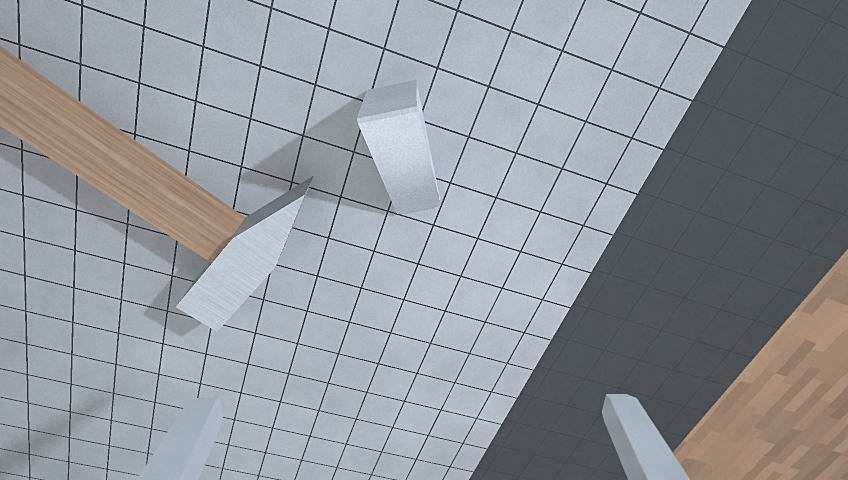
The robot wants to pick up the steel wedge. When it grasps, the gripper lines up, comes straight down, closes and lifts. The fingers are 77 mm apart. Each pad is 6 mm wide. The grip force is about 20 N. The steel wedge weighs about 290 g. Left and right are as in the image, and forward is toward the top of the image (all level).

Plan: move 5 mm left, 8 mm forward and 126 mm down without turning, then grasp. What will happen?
It slips out of the fingers as they lift.
